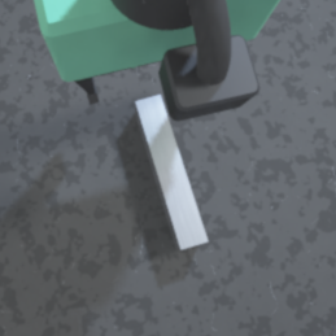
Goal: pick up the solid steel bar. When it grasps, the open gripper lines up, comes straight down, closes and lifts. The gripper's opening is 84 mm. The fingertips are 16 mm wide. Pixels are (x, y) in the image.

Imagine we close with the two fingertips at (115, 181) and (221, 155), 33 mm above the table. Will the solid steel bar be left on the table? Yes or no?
Yes
